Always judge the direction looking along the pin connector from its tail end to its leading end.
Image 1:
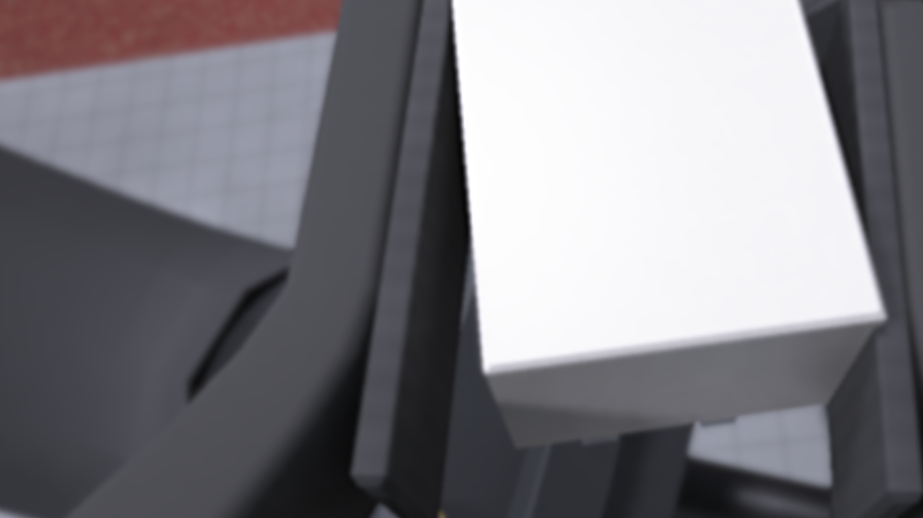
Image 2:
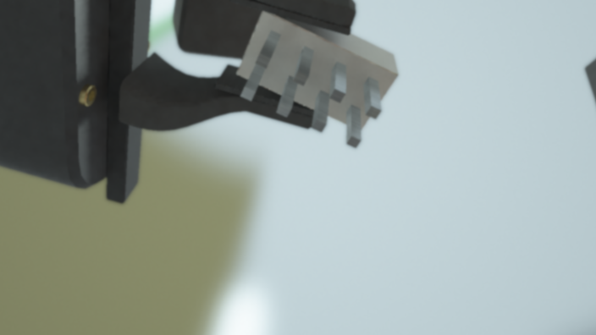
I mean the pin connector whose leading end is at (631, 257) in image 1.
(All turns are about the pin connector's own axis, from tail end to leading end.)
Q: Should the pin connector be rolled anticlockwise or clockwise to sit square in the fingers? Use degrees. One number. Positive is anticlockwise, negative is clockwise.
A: -10

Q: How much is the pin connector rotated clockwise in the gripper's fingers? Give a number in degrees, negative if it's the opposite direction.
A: -10
